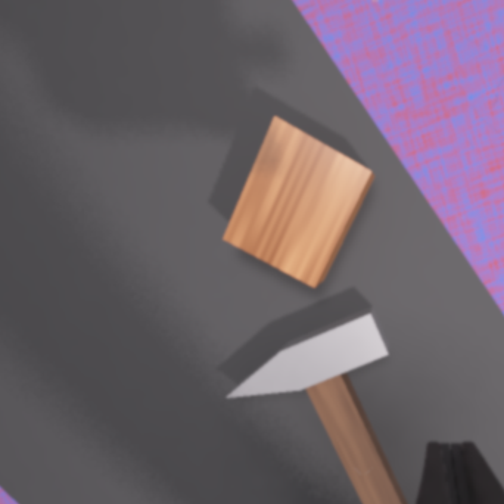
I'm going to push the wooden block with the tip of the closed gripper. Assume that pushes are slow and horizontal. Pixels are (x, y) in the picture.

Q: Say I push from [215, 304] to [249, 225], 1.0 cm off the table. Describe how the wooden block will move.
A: It slides, and turns clockwise by about 15° (seen from above).
